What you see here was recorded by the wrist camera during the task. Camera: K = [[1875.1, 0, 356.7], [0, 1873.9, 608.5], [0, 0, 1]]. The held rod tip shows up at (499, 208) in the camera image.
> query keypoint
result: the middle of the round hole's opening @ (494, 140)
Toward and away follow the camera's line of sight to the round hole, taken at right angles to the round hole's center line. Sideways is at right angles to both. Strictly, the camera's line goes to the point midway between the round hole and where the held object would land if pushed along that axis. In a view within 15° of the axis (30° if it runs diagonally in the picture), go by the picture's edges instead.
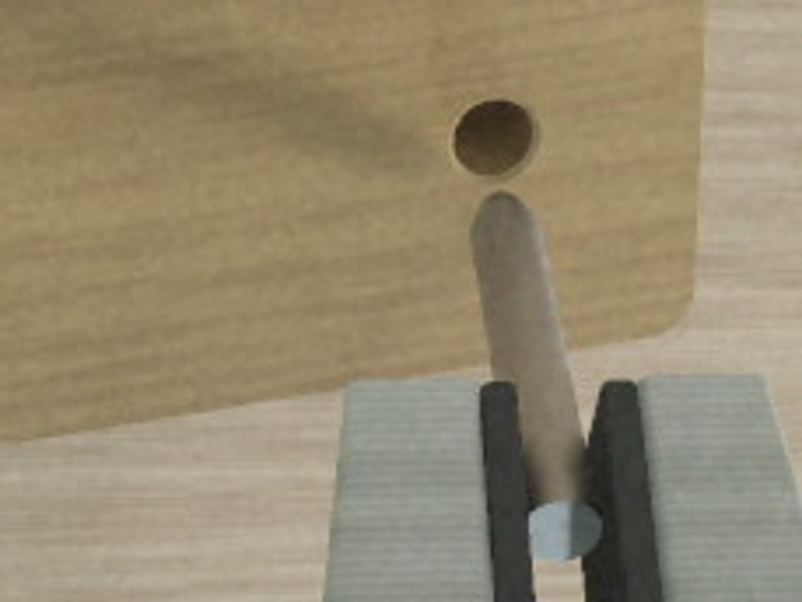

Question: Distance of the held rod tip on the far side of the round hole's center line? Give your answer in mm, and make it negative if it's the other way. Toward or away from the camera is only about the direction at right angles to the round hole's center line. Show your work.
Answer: Tip at (499, 208), round hole at (494, 140)
Gap along the axis ≈ 2.3 mm
Pushed straight in, it lands at (492, 191)
Its miss has a component of 43.8 px farther from the camera
Scale that way ≈ 13.26 px/mm
Offset = 43.8 / 13.26 = 3.3 mm
Answer: +3.3

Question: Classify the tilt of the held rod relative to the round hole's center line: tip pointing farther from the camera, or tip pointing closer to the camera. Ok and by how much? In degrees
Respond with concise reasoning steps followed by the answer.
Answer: If it were straight, the held rod would be seen about 31° from end-on
It's seen about 34° from end-on
Its back end leans 34 - 31 = 3° farther from the camera, so its tip points closer to the camera
Answer: closer, 3 degrees

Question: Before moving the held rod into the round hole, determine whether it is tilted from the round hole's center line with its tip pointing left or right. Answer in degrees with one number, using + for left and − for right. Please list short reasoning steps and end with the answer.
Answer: Tip at (499, 208)
30 mm back along its center line: (557, 517)
If it were straight, that would be at (625, 474)
The difference has a component of 79.5 px left
At about 18.6 px/mm, that's 79.5 / 18.6 = 4.3 mm
Its back end leans asin(4.3 / 30) = 8° that way, so its tip points right
Answer: -8

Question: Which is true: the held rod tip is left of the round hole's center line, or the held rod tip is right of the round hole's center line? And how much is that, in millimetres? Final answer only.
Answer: left, 1.6 mm

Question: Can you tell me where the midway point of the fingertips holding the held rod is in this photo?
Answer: (546, 436)

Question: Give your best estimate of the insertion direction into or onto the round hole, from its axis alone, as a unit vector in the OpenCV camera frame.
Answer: [-0.17, -0.64, 0.75]

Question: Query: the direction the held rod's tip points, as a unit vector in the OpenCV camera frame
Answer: [-0.05, -0.71, 0.70]

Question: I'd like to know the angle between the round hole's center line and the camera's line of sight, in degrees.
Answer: 30 degrees

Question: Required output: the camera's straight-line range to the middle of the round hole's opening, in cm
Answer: 12.7 cm
